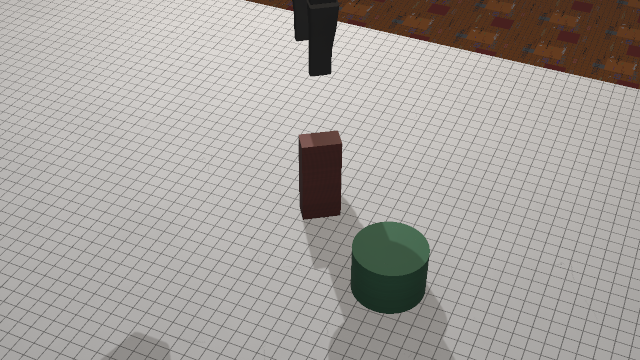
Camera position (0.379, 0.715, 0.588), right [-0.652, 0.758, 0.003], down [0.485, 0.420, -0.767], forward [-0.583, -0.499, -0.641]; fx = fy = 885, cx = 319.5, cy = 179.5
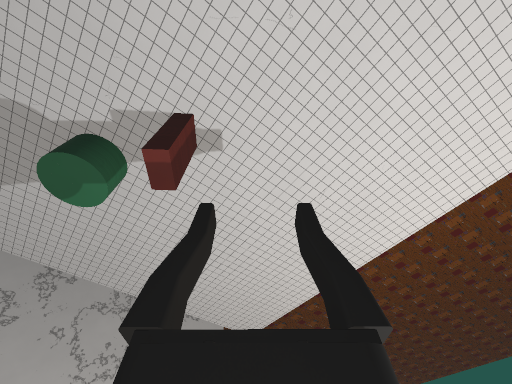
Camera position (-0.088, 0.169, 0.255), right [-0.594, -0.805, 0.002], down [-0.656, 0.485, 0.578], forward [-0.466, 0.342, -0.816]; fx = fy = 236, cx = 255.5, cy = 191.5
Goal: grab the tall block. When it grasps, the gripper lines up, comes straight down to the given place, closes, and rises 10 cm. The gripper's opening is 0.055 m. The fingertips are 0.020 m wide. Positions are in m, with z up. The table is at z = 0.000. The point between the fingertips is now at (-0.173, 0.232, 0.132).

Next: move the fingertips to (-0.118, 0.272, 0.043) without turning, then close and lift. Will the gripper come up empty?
No
